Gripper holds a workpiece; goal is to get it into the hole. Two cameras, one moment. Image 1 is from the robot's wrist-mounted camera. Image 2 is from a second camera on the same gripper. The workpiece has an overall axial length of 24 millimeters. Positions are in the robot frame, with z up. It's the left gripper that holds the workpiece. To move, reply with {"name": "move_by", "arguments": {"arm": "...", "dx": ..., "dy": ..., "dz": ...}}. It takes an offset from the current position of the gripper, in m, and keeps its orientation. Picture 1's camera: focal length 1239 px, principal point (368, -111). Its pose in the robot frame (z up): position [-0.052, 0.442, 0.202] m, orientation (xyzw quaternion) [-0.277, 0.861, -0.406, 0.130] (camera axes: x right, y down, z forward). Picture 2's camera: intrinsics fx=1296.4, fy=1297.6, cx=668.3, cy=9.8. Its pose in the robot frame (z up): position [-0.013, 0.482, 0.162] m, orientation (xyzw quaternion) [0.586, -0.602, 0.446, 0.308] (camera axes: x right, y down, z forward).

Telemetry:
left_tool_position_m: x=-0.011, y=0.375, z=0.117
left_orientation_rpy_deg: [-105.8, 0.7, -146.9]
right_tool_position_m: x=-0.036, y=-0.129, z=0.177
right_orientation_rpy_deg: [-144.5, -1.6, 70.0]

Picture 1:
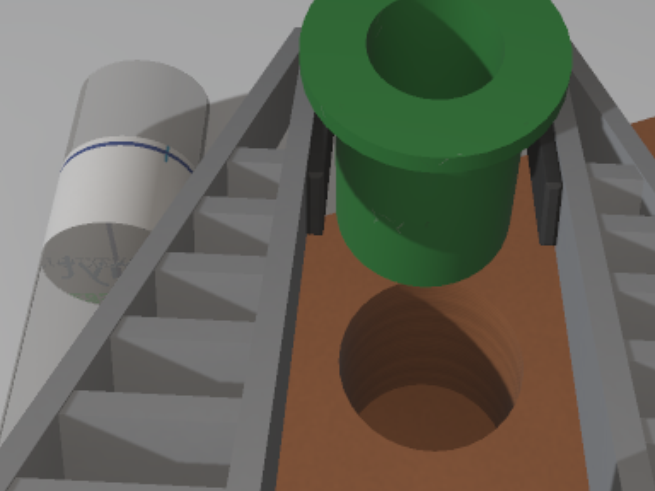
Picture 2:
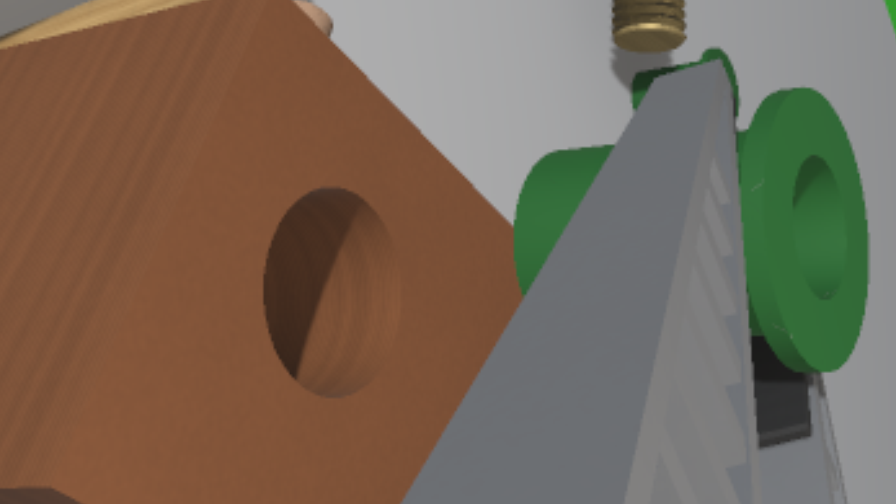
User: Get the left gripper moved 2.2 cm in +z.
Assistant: {"name": "move_by", "arguments": {"arm": "left", "dx": 0.000, "dy": 0.000, "dz": 0.022}}
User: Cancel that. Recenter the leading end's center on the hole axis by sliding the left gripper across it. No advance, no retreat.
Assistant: {"name": "move_by", "arguments": {"arm": "left", "dx": -0.002, "dy": 0.000, "dz": 0.000}}
